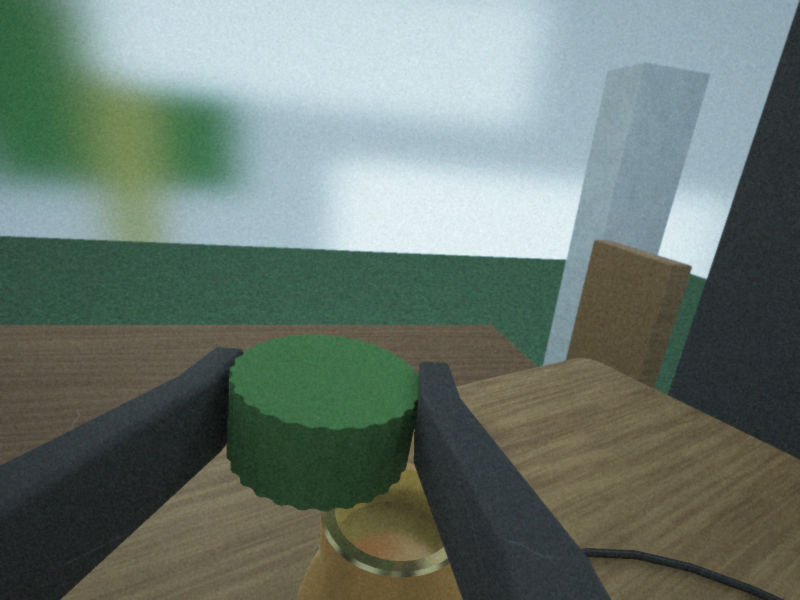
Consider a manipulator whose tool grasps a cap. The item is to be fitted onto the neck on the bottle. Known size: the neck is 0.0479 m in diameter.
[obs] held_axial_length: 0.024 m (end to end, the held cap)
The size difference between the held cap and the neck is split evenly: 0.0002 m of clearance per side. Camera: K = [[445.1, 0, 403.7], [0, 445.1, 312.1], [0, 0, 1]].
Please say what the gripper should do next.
Tilt the cap's back end 4.2° to the left, pivoting on its lower end. Move the cap 24.8 mm to the right. Then push it straight on.
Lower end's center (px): [321, 443]
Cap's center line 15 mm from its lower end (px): [326, 400]
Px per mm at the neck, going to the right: 3.1
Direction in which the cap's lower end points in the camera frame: [-0.17, 0.93, 0.34]
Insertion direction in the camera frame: [-0.09, 0.94, 0.34]
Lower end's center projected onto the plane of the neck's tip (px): [318, 504]
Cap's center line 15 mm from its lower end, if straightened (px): [322, 400]
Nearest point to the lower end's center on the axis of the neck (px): [403, 448]
